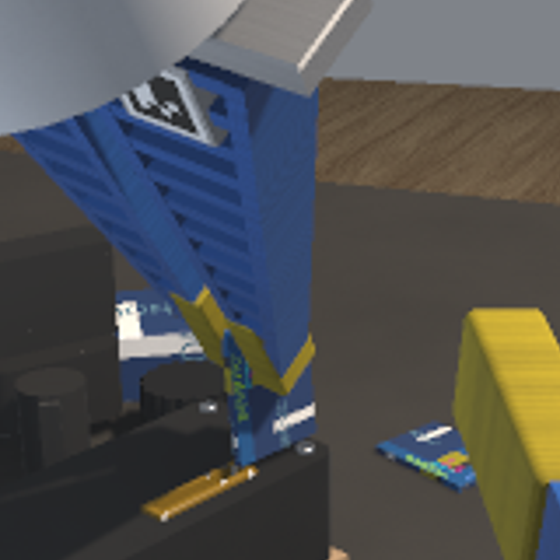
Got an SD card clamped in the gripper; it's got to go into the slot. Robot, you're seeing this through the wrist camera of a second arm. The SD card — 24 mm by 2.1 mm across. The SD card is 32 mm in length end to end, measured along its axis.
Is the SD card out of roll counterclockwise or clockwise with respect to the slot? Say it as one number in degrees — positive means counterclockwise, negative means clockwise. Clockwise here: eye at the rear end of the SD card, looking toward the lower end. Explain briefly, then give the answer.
Across its lower end, its midline runs from (238, 467) to (313, 432)
Matched to the slot, that would run from (239, 467) to (312, 431)
So it's rolled about 1° clockwise
Final answer: -1

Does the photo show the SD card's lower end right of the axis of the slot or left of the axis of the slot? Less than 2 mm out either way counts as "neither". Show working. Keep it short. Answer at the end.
Lower end at (276, 449), slot at (200, 486)
Gap along the axis ≈ 1.4 mm
Pushed straight in, it lands at (276, 454)
Its miss has a component of 77.6 px right
Scale that way ≈ 4.49 px/mm
Offset = 77.6 / 4.49 = 17.3 mm
Final answer: Right

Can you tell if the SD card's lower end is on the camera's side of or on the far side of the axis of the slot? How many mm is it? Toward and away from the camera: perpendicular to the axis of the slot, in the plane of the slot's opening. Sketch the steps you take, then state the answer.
Lower end at (276, 449), slot at (200, 486)
Gap along the axis ≈ 1.4 mm
Pushed straight in, it lands at (276, 454)
Its miss has a component of 29.0 px away from the camera
Scale that way ≈ 2.13 px/mm
Offset = 29.0 / 2.13 = 13.6 mm
Final answer: 13.6 mm to the far side

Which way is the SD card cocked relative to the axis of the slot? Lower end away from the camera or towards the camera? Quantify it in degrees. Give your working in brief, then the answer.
Lower end at (276, 449)
10 mm back along its center line: (272, 408)
If it were straight, that would be at (275, 409)
The difference has a component of 1.4 px away from the camera
At about 1.92 px/mm, that's 1.4 / 1.92 = 0.7 mm
Its rear end leans asin(0.7 / 10) = 4° that way, so its lower end points towards the camera
Final answer: 4° towards

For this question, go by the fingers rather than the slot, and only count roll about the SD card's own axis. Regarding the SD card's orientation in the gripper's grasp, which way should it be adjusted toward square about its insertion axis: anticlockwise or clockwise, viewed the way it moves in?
Anticlockwise

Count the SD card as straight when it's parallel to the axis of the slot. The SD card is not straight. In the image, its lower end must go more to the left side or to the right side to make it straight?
left

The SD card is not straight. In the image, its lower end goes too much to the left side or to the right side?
right
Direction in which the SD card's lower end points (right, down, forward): [0.12, 0.95, 0.29]
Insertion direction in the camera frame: [0.05, 0.93, 0.36]
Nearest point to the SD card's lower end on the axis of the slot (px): (200, 480)
